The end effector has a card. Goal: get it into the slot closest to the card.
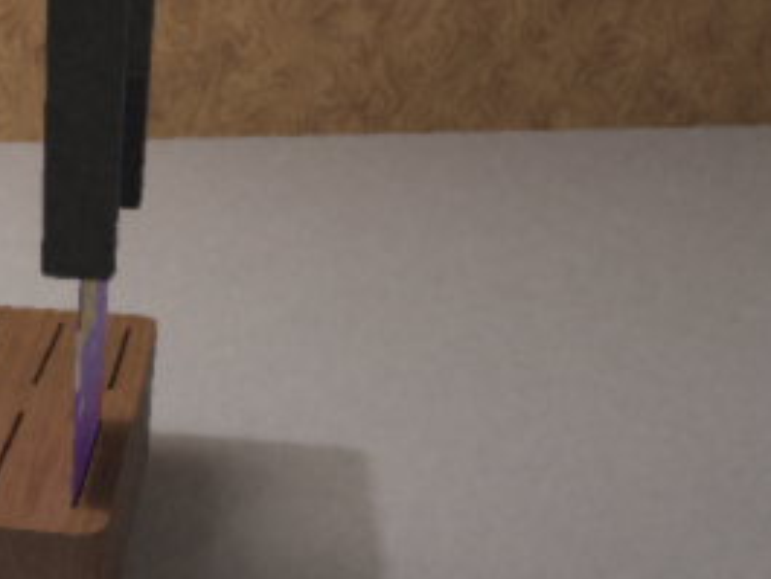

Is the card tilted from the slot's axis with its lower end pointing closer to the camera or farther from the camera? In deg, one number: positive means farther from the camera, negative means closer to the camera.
0
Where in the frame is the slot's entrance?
(88, 460)
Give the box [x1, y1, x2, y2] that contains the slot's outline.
[70, 418, 103, 507]
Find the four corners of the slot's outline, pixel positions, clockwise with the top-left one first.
(97, 418), (103, 419), (77, 507), (70, 506)
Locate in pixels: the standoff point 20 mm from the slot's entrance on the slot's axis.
(91, 388)
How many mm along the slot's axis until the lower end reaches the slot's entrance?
1.4 mm
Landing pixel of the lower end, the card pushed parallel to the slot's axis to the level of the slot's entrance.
(87, 460)
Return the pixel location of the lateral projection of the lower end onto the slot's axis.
(88, 455)
